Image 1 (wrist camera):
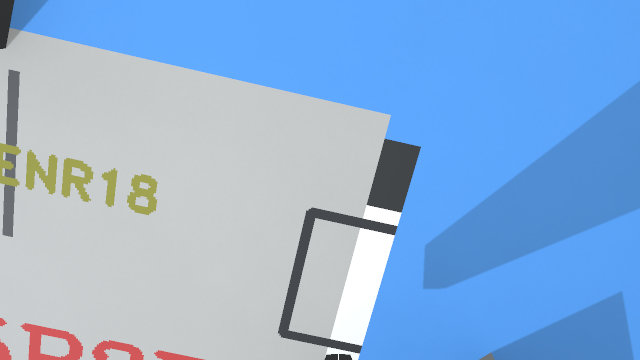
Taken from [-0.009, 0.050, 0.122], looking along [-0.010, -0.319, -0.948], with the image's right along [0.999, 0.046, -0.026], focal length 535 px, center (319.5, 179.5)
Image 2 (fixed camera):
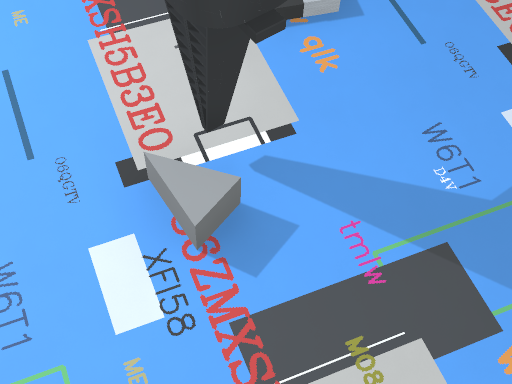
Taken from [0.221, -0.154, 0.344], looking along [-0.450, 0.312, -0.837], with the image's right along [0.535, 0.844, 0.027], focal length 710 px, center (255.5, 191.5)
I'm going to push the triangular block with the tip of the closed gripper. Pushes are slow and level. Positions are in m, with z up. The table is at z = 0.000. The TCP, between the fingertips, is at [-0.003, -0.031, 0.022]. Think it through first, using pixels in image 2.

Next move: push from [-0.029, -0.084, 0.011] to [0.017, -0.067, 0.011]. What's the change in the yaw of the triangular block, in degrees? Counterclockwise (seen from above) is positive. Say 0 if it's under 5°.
Center of mass: [193, 197]
Path: [112, 144] to [177, 188]
The line of the push goes through the center of mass.
That leaves almost no lever to turn it.
Answer: 0
